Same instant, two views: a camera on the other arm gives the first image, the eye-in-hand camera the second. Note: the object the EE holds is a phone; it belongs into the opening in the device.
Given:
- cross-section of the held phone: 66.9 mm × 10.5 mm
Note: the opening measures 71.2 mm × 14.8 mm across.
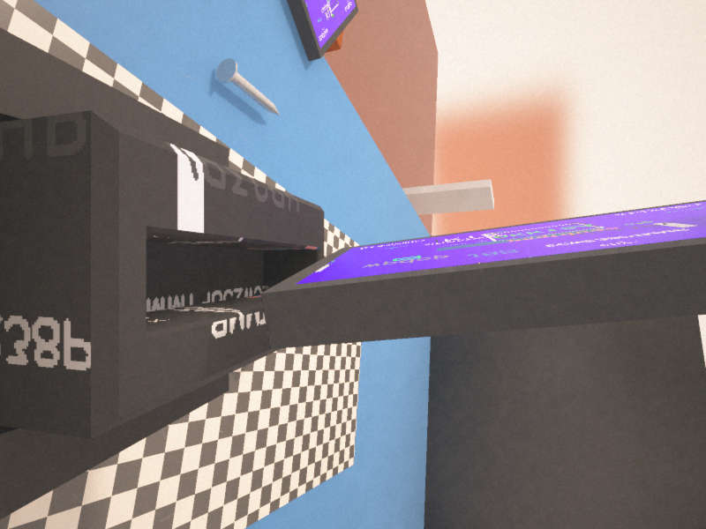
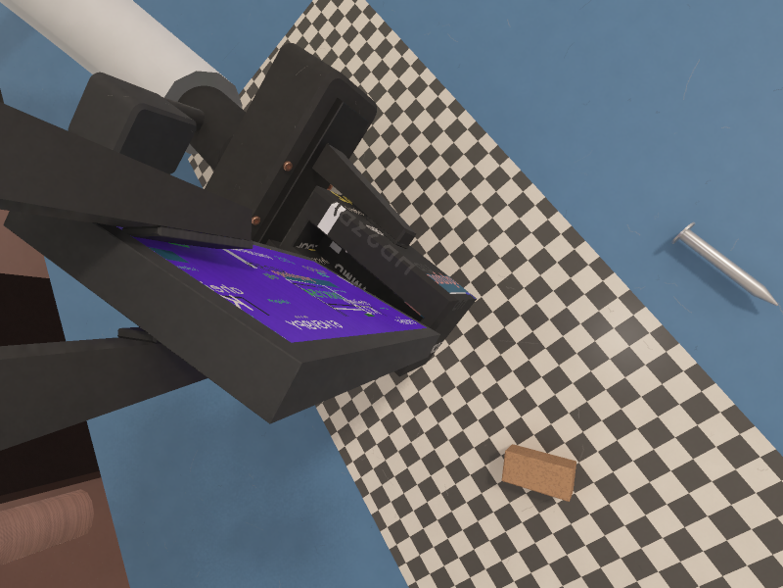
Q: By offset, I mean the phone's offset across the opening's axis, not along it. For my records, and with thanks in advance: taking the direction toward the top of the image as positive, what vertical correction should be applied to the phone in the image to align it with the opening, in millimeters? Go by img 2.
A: +11 mm
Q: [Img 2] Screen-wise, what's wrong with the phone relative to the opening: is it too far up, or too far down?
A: It's too far down on the screen.
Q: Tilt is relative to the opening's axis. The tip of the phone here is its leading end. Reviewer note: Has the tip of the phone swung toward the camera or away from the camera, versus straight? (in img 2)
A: The tip has swung 7° away from the camera.
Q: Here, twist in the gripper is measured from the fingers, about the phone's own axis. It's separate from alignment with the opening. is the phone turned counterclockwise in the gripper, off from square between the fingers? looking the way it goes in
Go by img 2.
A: no
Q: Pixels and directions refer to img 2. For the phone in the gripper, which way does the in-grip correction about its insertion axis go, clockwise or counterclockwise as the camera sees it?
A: counterclockwise
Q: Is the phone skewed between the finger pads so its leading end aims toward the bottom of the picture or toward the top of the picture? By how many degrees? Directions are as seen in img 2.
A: 3° down
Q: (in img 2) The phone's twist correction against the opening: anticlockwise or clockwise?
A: The twist correction is clockwise.
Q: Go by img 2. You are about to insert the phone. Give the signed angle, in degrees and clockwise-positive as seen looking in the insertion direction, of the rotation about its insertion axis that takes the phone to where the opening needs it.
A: +10°
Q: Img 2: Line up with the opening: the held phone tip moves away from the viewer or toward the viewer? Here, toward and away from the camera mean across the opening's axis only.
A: Away
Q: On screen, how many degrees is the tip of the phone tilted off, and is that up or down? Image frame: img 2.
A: 3°, down
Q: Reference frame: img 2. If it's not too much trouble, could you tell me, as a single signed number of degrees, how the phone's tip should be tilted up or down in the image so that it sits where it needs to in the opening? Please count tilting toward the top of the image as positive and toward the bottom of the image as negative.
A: +3°
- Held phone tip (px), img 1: (316, 283)
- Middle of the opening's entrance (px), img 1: (266, 275)
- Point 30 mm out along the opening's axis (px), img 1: (394, 276)
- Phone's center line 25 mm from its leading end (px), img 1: (411, 272)
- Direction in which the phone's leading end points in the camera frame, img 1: [-0.97, 0.12, 0.21]
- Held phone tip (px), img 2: (365, 304)
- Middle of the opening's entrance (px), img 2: (352, 279)
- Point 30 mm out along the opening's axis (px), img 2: (315, 278)
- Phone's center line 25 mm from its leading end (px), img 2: (342, 302)
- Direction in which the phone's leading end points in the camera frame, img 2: [0.28, 0.05, 0.96]
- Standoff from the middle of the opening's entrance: 7 mm
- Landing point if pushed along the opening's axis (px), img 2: (372, 304)
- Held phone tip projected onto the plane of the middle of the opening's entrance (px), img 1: (292, 282)
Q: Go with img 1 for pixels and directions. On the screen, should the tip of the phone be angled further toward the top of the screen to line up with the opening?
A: Yes
